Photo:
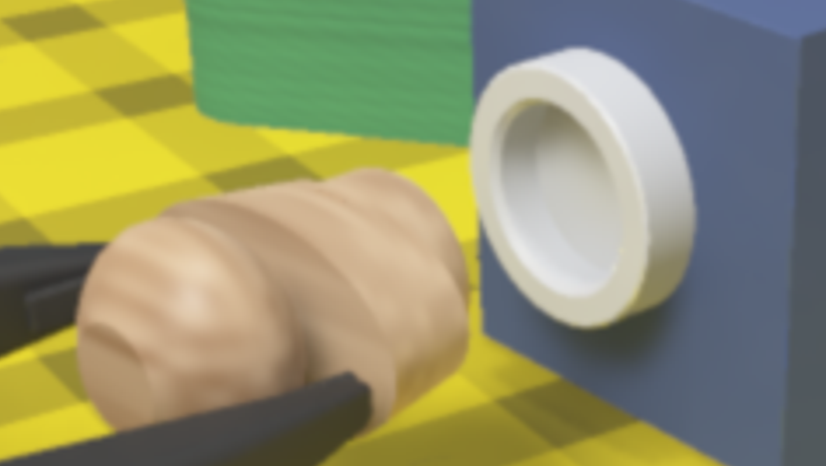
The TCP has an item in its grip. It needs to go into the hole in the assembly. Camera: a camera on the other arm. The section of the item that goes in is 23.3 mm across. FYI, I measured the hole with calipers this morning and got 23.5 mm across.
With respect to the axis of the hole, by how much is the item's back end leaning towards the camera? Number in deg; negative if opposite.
6

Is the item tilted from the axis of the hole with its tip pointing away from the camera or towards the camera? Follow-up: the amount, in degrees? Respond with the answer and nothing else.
Away, 6 degrees

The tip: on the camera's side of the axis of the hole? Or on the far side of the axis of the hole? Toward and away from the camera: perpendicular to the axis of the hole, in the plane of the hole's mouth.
Camera's side

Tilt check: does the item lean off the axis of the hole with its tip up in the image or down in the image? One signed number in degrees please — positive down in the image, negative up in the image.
-2

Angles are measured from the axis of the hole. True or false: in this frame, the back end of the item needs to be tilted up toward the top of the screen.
True

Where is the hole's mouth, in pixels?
(553, 198)

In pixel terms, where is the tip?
(400, 265)

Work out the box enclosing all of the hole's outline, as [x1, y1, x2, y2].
[494, 106, 616, 288]

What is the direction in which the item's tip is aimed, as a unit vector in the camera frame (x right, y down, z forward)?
[0.64, -0.34, 0.69]

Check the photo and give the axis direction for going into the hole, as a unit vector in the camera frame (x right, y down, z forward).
[0.73, -0.33, 0.61]

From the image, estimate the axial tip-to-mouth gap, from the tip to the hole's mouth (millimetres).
30.7 mm

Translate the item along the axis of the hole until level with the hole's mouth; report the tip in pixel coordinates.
(604, 192)
